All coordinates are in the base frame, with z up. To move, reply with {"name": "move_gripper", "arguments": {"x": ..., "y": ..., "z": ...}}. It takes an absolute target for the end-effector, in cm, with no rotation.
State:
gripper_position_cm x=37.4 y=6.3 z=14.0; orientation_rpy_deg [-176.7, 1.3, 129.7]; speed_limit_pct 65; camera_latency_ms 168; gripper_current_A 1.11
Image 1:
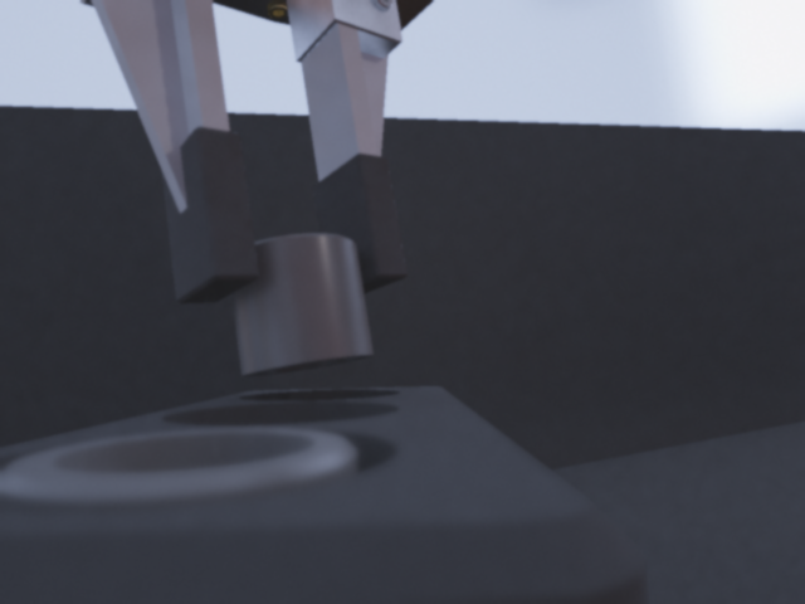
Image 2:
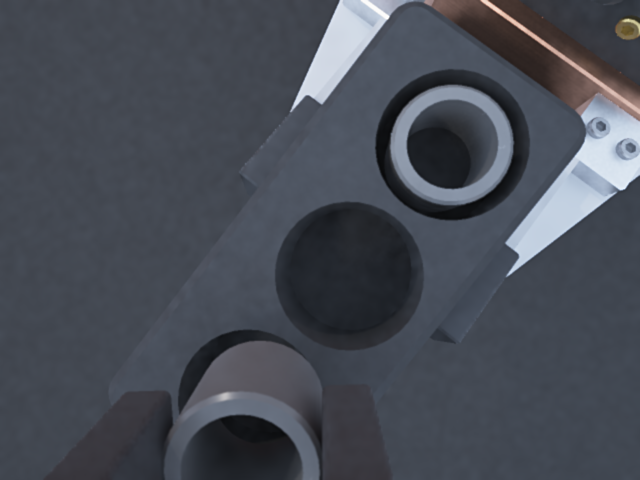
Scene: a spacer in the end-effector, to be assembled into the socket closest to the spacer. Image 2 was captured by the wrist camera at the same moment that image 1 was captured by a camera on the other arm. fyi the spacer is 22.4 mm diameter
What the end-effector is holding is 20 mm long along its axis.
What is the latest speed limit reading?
65%
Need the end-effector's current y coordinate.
6.3
